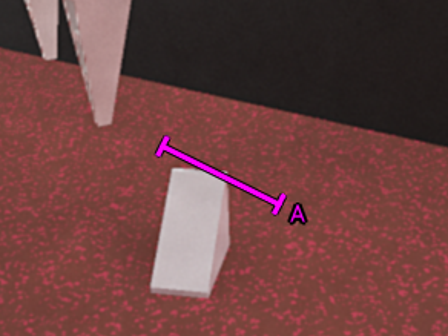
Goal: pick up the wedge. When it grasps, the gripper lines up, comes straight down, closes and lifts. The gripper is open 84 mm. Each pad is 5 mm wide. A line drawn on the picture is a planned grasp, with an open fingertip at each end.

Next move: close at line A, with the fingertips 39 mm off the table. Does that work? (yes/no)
no
